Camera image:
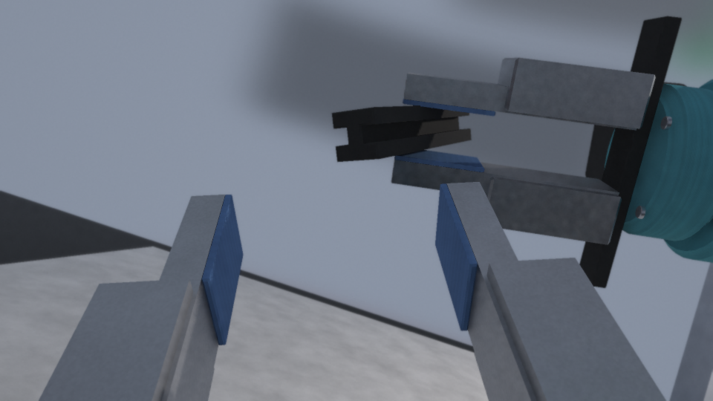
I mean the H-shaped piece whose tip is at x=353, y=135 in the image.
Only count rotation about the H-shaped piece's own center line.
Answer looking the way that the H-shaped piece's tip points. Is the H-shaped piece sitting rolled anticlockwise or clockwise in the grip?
clockwise

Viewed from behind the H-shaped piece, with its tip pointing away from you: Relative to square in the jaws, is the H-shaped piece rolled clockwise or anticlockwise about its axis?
clockwise

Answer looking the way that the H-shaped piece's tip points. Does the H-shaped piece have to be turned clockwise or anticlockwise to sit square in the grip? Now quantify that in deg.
anticlockwise, 16°
